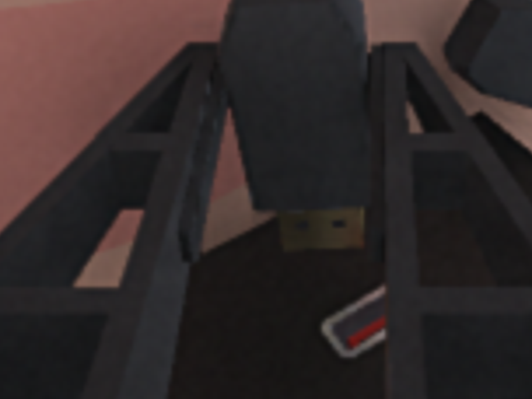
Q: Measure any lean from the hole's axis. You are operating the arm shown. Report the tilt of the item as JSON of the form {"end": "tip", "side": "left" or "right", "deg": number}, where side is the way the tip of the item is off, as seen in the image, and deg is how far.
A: {"end": "tip", "side": "right", "deg": 4.0}
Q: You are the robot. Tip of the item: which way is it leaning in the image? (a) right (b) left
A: a
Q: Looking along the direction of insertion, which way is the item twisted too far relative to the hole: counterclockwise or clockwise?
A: clockwise
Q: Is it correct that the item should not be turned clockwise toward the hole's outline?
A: Yes
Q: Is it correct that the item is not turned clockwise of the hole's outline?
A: No
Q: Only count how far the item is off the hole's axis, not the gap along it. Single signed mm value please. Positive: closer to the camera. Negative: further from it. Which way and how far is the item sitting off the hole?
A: -9.1
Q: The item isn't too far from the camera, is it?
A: Yes, it is.
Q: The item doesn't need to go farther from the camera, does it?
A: No, it doesn't.
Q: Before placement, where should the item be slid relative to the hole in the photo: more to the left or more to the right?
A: It should be slid more to the right.
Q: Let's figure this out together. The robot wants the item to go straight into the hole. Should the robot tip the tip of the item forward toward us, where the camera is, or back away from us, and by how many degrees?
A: Forward toward us, 2.6 degrees.
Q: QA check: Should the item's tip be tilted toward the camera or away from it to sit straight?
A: The tip should be tilted 2.6° toward the camera.
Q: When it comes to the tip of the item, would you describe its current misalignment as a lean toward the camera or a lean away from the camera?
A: Away
